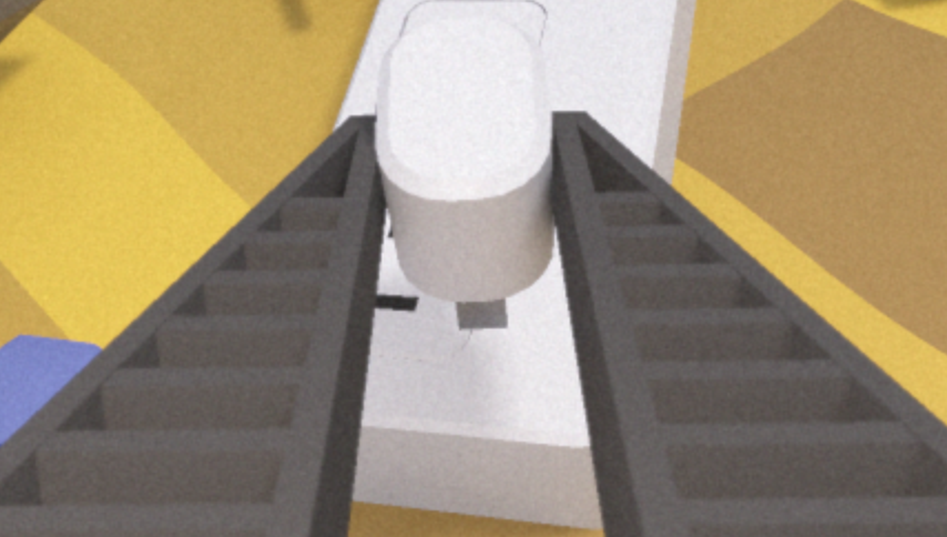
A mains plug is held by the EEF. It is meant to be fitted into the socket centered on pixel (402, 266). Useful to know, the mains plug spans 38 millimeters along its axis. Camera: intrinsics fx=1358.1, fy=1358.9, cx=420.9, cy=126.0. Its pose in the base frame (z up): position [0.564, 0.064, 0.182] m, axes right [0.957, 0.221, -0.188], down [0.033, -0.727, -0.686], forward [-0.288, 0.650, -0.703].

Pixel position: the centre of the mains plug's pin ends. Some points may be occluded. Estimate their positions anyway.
(482, 283)

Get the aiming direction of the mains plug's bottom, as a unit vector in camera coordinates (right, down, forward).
[0.10, 0.64, 0.76]

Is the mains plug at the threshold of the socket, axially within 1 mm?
no

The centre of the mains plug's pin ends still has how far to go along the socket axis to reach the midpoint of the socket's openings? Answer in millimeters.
10 mm

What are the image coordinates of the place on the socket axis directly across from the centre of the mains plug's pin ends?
(388, 222)

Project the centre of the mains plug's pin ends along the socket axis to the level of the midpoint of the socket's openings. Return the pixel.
(493, 328)

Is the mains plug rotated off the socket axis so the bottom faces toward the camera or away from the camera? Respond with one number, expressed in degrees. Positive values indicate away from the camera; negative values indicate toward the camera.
5

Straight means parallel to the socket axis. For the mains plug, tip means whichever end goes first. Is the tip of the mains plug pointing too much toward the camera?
No

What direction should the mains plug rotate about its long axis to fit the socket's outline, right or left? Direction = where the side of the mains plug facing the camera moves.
left

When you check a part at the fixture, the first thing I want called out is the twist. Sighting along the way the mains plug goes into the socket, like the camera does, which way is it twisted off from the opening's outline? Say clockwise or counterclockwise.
counterclockwise

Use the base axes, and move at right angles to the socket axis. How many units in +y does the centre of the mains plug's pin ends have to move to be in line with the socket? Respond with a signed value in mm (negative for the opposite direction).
9

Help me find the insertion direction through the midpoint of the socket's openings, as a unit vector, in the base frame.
[0.00, 0.00, -1.00]

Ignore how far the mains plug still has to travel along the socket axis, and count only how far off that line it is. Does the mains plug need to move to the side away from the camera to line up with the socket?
Yes

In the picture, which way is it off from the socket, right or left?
right

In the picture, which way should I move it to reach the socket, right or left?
left

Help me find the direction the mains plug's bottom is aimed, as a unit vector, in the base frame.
[-0.11, 0.05, -0.99]

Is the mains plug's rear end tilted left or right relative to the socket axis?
right

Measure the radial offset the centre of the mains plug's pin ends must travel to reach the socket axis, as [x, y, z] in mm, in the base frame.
[-15.4, 9.5, 0.0]
